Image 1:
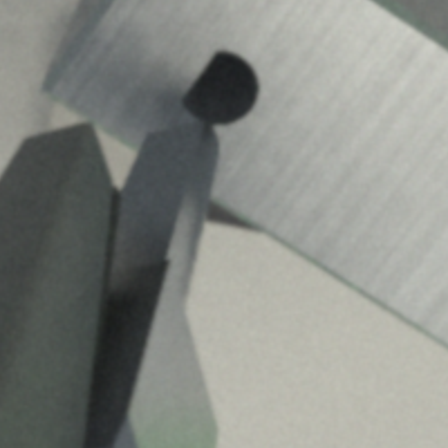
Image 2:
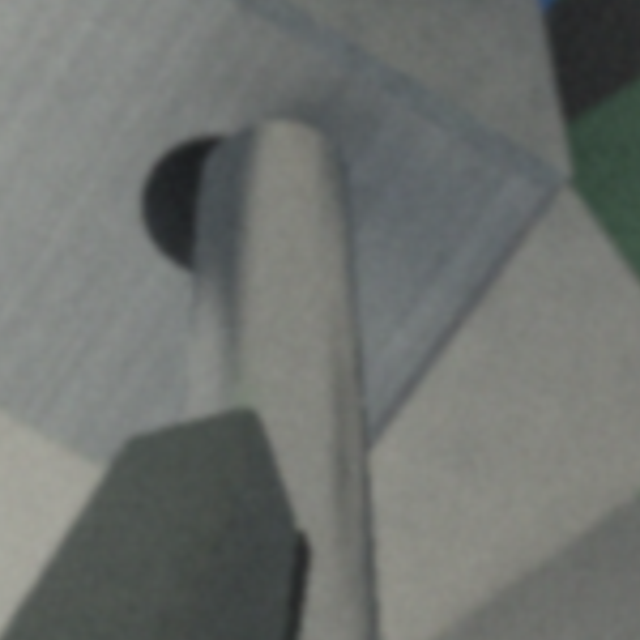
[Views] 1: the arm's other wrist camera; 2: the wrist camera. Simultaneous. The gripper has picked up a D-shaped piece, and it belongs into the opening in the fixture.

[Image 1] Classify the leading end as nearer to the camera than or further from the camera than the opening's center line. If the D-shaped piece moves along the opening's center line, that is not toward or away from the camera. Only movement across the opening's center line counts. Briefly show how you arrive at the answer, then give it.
Image 1: leading end at (181, 147), opening at (219, 88)
Image 2: leading end at (275, 186), opening at (217, 206)
Let g be the gap along the axis, d the offset away from image 1's camera, and s the offset to the right in image 1
s ≈ -4.4 mm
In image 1 it looks 7.2 mm out along the axis: 0.41 g + 0.91 d + 0.04 s = 7.2
In image 2 it looks -2.0 mm out along the axis: 0.43 g - 0.88 d + 0.19 s = -2.0
Solving: g = 7.2 mm, d = 4.9 mm
Final answer: Further
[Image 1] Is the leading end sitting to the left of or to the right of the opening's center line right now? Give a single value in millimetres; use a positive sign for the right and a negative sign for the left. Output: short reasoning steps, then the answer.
Leading end at (181, 147), opening at (219, 88)
Gap along the axis ≈ 7.1 mm
Pushed straight in, it lands at (184, 120)
Its miss has a component of 33.1 px to the left
Scale that way ≈ 7.59 px/mm
Offset = 33.1 / 7.59 = 4.4 mm
Final answer: -4.4
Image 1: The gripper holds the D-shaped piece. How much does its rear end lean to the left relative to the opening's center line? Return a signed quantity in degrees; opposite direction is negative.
+5
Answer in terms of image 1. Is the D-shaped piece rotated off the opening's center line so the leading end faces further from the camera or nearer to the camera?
Further
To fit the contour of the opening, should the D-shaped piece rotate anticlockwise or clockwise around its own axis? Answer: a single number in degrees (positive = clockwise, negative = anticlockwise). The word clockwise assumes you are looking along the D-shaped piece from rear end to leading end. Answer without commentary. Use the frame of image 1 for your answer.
-40
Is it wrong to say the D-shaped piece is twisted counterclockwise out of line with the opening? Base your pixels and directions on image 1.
Yes
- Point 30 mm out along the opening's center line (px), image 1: (217, 215)
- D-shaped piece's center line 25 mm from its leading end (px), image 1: (152, 236)
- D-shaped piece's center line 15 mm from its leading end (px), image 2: (275, 330)
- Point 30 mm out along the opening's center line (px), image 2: (153, 455)
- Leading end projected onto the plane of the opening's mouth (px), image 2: (284, 142)
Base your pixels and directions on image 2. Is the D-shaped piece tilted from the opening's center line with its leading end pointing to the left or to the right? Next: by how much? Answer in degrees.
6 deg left
